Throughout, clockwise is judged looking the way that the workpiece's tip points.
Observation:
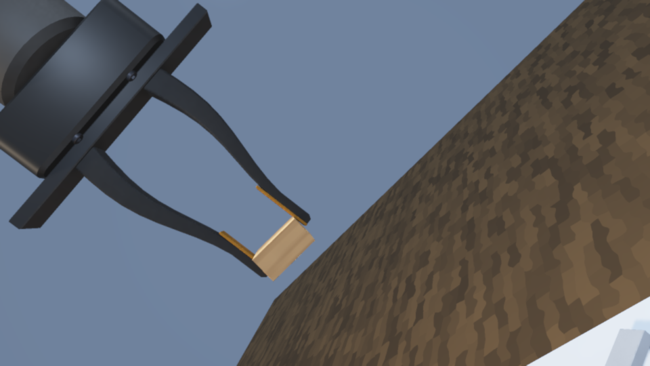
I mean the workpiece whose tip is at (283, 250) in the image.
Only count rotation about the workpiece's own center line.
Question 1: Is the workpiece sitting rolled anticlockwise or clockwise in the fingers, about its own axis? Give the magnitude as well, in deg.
anticlockwise, 8°

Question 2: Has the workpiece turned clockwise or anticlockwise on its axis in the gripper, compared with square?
anticlockwise
